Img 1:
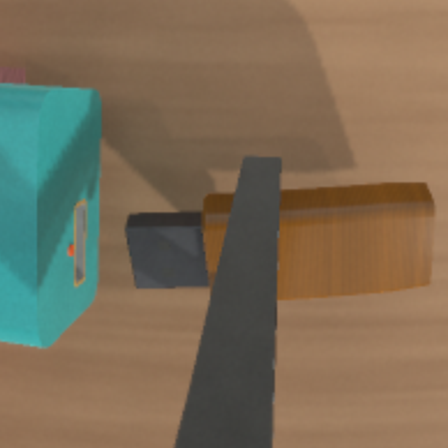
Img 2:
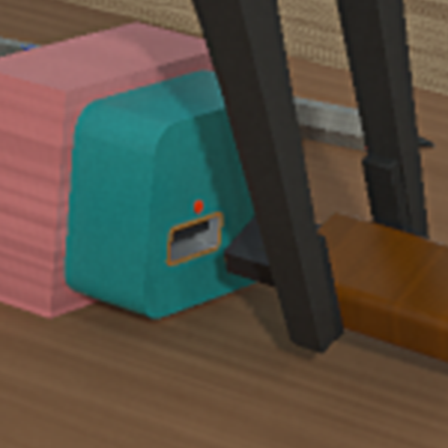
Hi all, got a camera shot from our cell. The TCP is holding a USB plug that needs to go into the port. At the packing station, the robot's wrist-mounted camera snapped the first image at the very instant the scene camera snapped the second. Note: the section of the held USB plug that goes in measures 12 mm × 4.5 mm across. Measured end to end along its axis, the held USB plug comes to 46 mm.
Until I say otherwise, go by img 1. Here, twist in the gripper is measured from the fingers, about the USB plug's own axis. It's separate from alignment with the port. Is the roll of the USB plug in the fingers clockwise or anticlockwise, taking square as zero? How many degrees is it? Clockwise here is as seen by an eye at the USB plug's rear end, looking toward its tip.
0.2° clockwise
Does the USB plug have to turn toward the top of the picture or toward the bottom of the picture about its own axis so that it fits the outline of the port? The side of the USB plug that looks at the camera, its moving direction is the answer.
Up
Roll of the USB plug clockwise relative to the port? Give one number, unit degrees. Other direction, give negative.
-24.1
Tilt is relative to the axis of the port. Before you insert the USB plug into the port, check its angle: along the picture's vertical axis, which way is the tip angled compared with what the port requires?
Down
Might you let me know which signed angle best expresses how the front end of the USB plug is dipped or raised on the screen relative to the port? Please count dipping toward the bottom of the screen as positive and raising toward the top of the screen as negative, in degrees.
+6.0°
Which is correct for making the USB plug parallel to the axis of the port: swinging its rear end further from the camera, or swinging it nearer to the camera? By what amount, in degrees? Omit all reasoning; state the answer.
1.2° nearer
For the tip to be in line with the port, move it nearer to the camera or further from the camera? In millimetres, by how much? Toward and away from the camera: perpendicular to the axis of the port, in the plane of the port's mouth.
2.4 mm further
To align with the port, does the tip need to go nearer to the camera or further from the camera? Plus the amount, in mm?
2.4 mm further
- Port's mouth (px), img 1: (80, 243)
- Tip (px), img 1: (132, 251)
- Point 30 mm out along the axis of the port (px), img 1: (264, 257)
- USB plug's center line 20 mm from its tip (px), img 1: (259, 247)
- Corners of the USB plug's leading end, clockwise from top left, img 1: (128, 212), (139, 272), (135, 289), (124, 228)
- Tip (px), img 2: (243, 238)
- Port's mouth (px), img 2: (194, 238)
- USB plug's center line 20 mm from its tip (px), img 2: (357, 274)
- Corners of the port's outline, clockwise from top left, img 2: (171, 231), (219, 215), (217, 245), (169, 262)
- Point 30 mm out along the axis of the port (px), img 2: (353, 288)
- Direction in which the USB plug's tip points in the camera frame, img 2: [-0.77, -0.26, 0.58]
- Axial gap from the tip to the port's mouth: 9.3 mm
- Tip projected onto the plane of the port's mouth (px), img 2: (196, 224)
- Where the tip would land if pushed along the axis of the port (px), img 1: (75, 245)
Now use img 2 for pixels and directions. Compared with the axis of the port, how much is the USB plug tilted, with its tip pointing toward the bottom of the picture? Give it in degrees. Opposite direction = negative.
-0.3
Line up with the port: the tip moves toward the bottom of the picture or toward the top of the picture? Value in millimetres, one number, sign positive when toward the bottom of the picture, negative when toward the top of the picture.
2.3
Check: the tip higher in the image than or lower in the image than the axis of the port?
Higher
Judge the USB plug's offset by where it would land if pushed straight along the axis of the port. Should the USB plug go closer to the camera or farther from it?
Farther
